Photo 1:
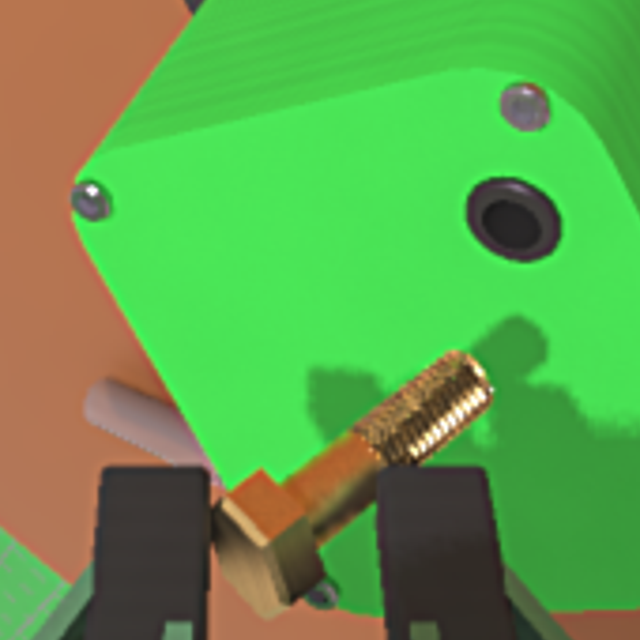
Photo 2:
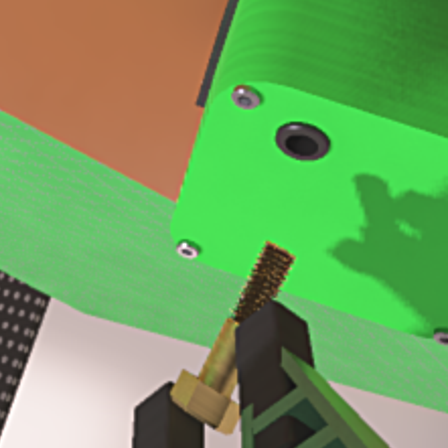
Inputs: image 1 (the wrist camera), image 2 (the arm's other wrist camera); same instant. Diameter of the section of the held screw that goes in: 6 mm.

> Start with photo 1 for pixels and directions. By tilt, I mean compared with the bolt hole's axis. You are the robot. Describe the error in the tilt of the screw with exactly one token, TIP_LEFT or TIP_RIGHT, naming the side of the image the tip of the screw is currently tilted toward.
TIP_RIGHT
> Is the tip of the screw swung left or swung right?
It's swung right.
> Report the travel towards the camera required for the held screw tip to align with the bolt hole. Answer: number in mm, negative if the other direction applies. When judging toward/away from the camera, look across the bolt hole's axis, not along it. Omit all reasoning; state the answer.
-2
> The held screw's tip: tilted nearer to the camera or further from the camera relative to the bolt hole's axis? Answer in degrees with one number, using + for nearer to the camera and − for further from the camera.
6
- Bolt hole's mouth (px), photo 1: (511, 225)
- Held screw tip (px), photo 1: (469, 378)
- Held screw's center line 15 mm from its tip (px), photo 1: (351, 473)
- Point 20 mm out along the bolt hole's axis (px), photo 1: (463, 368)
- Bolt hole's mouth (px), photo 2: (301, 145)
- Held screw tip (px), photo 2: (281, 249)
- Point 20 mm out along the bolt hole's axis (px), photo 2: (284, 242)
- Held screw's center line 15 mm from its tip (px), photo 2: (237, 337)
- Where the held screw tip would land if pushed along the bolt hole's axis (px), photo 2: (300, 139)
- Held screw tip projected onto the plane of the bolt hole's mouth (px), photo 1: (522, 217)
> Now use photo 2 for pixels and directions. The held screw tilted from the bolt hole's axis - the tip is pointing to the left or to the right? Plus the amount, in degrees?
Right, 16 degrees
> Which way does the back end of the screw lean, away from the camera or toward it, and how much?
Away from the camera, 22 degrees.
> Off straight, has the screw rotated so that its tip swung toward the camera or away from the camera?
Toward the camera
